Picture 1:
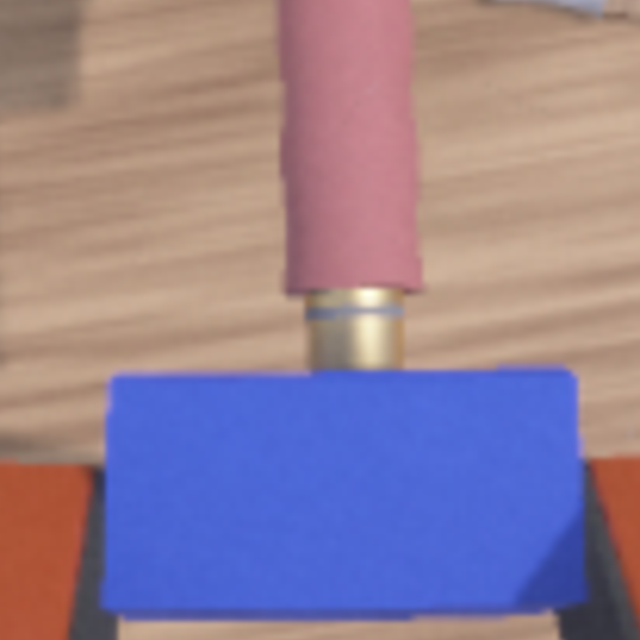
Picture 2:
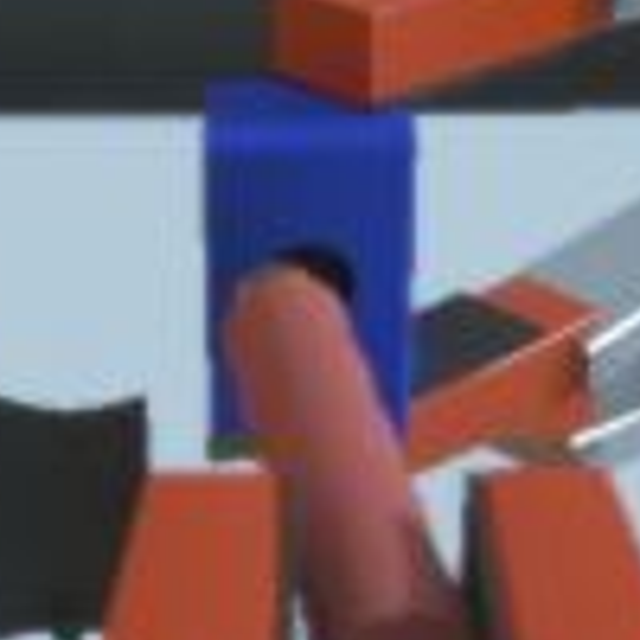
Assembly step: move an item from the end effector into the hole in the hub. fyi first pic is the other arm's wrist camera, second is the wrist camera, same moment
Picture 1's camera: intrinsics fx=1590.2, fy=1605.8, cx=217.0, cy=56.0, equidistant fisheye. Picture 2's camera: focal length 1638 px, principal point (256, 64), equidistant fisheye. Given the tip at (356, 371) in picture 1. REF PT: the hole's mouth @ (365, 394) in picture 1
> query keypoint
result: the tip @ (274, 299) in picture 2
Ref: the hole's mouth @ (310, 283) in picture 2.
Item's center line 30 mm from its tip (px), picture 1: (344, 20)
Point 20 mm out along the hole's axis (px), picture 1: (359, 160)
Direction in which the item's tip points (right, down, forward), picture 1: [0.02, 0.97, -0.22]
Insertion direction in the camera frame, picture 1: [0.00, 0.92, -0.38]
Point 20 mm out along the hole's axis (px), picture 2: (312, 382)
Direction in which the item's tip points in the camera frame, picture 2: [-0.15, -0.34, 0.93]
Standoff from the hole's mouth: 2.6 mm
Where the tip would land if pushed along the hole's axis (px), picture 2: (274, 288)
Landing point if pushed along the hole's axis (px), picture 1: (357, 402)
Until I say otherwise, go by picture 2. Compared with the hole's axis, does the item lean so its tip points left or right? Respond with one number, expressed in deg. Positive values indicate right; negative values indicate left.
-10
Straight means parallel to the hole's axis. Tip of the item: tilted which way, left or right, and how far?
10° to the left
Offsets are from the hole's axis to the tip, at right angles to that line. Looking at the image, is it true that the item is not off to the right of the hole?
Yes
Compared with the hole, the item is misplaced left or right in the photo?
Left
